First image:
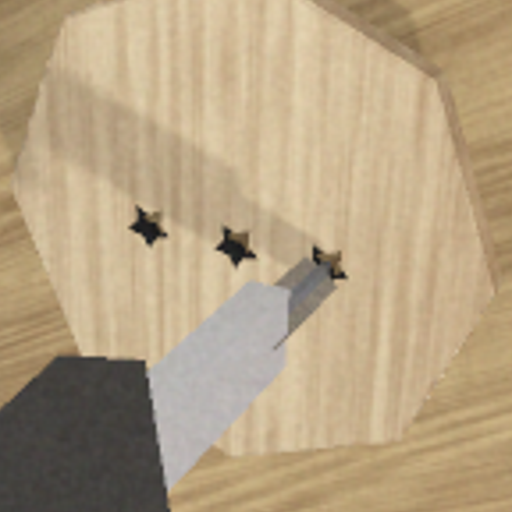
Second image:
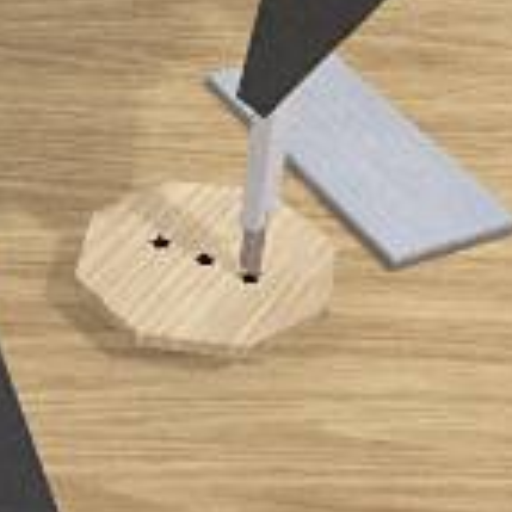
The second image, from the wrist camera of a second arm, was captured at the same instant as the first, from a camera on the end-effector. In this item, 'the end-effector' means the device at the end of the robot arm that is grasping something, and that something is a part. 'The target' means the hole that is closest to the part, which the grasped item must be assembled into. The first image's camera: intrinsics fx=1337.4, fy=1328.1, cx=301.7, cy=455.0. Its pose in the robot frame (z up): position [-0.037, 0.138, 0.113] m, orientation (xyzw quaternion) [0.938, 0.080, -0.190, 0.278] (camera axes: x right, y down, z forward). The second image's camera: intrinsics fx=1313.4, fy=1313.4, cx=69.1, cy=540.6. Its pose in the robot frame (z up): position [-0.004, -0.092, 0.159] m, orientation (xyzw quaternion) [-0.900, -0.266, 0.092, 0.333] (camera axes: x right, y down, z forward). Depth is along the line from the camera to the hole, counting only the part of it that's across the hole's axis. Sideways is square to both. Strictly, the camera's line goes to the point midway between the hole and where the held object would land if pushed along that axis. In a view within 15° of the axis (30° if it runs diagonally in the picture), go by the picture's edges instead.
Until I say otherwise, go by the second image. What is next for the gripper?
It's lined up and straight, so guide it straight in.
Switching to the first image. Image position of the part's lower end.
[317, 275]
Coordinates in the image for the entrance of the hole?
[326, 267]
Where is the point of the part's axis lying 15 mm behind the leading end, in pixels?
[244, 347]
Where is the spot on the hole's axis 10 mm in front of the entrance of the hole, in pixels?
[280, 311]
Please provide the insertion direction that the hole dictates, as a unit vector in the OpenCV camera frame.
[0.40, -0.49, 0.77]
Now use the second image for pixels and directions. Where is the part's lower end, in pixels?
[250, 268]
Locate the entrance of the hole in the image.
[249, 277]
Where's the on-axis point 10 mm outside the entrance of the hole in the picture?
[255, 231]
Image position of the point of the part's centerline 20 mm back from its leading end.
[264, 171]
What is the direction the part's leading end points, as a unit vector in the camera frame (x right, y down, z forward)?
[-0.01, 0.65, 0.76]
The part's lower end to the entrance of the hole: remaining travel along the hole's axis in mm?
2.0 mm
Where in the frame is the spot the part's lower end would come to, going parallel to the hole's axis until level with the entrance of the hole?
[249, 277]
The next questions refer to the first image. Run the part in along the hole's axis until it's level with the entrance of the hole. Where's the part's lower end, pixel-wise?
[326, 267]
